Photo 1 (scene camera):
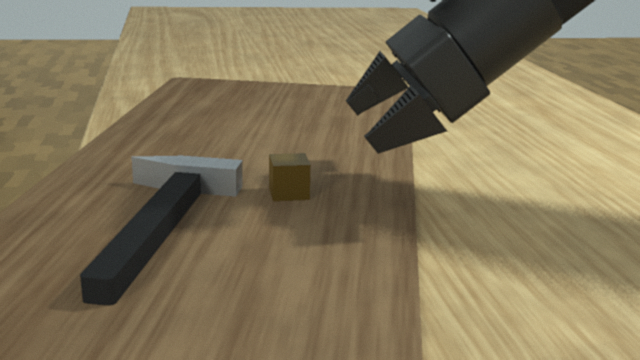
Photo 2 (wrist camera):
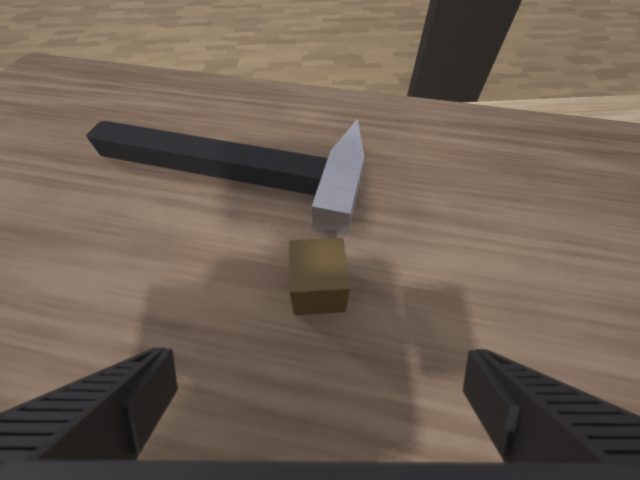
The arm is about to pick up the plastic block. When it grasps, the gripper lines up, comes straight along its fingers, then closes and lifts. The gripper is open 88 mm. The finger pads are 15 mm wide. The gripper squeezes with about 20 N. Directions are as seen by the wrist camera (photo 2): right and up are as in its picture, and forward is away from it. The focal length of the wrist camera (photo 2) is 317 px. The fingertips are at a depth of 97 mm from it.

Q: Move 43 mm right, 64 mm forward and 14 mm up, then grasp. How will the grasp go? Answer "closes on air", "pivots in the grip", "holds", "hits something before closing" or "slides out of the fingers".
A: hits something before closing

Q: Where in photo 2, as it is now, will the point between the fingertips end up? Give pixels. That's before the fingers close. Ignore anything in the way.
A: [403, 289]

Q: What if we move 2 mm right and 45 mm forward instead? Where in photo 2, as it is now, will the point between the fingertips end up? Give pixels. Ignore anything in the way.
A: [325, 328]

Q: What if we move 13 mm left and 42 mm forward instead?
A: [290, 330]

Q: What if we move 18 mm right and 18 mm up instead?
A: [380, 311]
